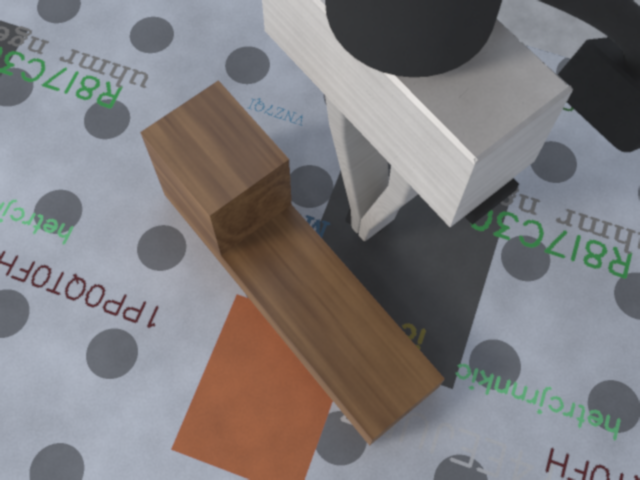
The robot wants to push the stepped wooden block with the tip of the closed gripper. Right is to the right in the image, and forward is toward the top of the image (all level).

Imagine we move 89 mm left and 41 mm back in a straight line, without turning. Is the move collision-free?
No
